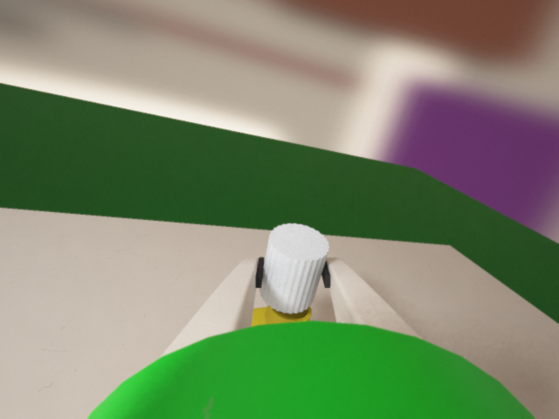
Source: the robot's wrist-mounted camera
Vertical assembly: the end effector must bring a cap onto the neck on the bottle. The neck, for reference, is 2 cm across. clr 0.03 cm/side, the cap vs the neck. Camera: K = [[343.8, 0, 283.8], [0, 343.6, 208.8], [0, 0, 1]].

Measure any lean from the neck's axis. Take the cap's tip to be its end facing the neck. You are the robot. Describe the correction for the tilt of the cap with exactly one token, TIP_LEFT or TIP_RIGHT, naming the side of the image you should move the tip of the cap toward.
TIP_LEFT

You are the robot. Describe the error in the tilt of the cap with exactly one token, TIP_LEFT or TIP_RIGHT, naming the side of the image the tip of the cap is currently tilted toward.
TIP_RIGHT

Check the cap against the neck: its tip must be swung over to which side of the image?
Left

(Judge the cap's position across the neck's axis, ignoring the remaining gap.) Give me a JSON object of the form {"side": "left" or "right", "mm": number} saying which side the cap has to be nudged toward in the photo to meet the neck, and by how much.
{"side": "right", "mm": 3.6}

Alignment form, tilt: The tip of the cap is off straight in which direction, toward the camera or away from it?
The tip is off straight by 10° away from the camera.

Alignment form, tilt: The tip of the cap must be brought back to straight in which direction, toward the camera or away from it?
The tip must be brought back 10° toward the camera.
